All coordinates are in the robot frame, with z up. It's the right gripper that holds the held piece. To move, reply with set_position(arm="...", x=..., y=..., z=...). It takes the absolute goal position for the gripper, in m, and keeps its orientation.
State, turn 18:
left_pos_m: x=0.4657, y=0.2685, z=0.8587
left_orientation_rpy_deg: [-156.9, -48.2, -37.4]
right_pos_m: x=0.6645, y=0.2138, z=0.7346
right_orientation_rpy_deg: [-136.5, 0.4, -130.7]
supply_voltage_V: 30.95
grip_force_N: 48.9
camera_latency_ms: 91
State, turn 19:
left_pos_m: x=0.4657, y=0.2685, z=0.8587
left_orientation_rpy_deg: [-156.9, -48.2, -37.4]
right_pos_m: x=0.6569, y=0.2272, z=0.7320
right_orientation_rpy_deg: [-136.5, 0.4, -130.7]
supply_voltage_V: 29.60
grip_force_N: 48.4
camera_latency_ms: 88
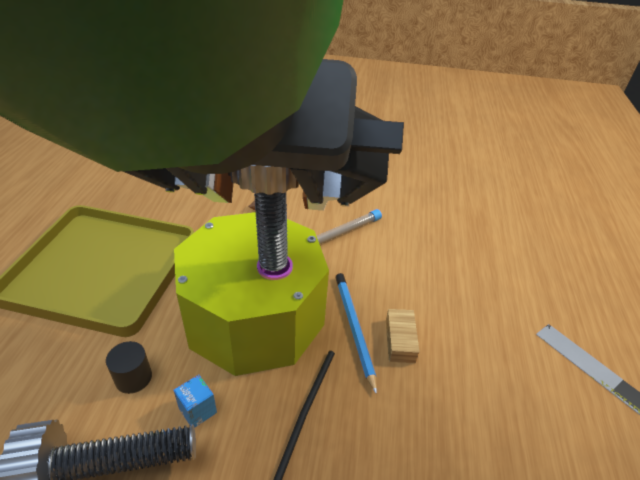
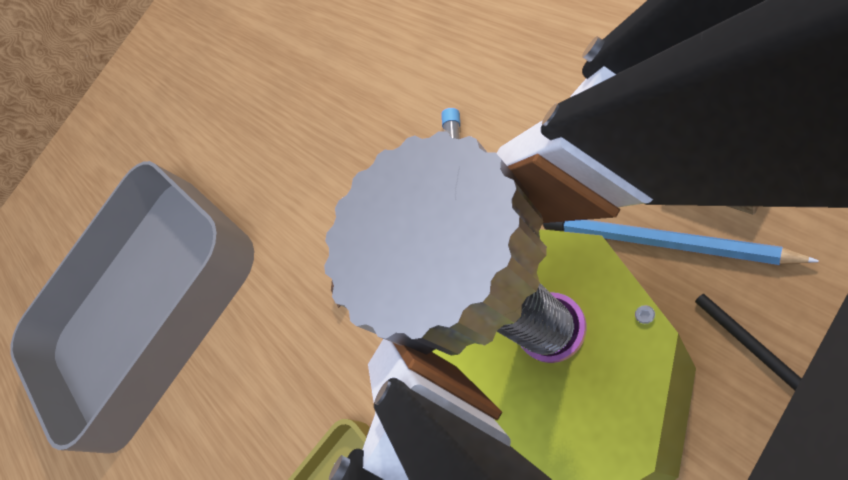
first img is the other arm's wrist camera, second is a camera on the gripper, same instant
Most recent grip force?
48.4 N
